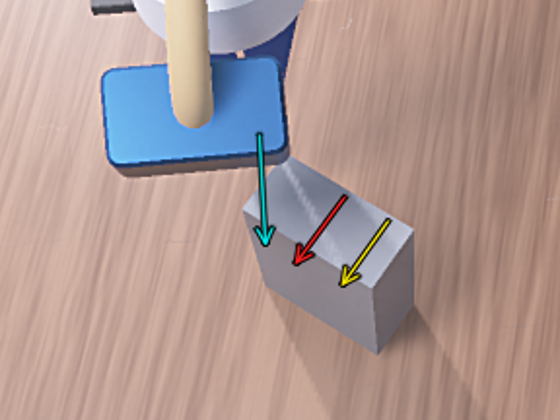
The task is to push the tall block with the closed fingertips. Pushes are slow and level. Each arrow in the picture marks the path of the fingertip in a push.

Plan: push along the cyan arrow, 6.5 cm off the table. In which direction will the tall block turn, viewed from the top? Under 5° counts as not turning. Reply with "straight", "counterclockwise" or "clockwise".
counterclockwise
